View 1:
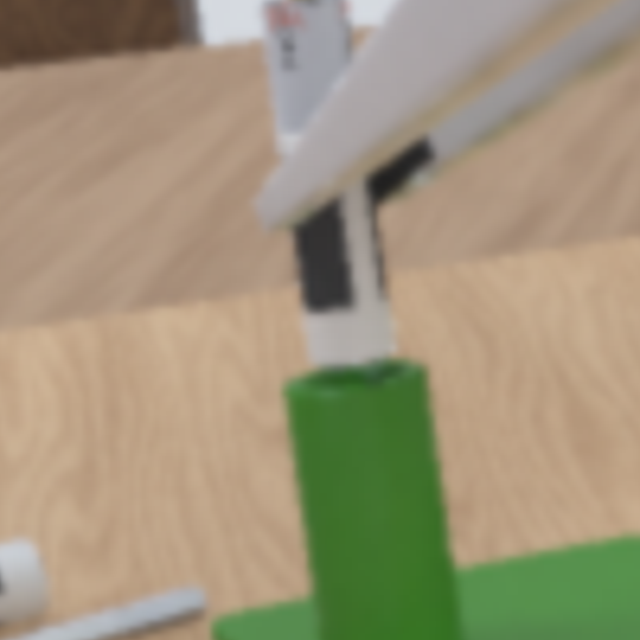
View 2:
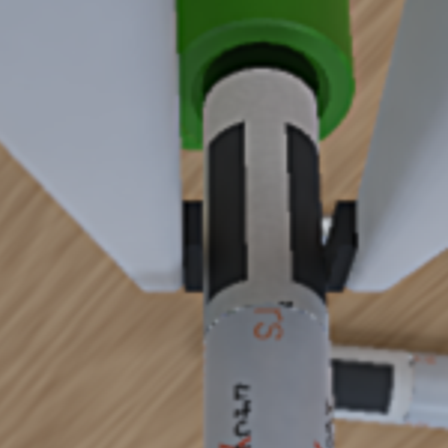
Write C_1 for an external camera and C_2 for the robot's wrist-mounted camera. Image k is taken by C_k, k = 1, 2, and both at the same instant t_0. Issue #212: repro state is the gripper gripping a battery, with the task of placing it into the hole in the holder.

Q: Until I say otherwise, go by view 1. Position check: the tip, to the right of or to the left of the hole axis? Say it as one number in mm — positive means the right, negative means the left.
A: 0.1
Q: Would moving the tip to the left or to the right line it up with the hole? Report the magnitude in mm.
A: Left, 0.1 mm
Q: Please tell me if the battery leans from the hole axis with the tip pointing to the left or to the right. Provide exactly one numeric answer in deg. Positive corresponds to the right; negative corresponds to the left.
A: 0.0
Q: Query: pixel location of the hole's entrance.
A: [354, 374]
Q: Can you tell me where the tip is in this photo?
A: [353, 358]
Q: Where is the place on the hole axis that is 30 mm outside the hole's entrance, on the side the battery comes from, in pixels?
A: [319, 129]
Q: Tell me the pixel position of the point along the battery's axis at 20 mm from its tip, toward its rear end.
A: [330, 195]
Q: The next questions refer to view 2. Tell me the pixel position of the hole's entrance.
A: [260, 94]
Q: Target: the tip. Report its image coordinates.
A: [260, 108]
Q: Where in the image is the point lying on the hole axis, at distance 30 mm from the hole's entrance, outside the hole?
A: [267, 344]
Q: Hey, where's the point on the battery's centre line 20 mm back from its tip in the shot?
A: [264, 271]
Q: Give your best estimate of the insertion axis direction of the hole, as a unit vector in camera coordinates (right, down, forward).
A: [0.00, -0.81, 0.59]
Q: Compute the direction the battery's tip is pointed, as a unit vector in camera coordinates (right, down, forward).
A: [0.00, -0.81, 0.59]
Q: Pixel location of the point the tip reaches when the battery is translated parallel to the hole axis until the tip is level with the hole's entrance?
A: [259, 93]
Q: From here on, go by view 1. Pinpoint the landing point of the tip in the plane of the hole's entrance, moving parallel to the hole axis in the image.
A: [355, 374]
